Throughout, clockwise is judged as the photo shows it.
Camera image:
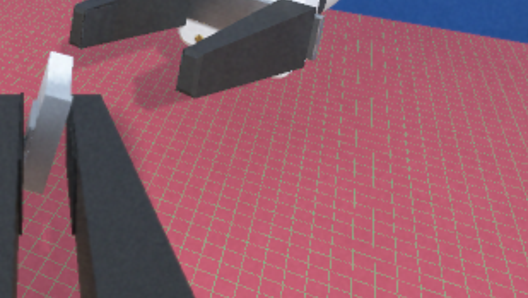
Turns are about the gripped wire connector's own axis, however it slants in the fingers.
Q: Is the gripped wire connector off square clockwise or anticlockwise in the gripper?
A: clockwise
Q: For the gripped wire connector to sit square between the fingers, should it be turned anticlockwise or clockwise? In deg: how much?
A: anticlockwise, 14 deg
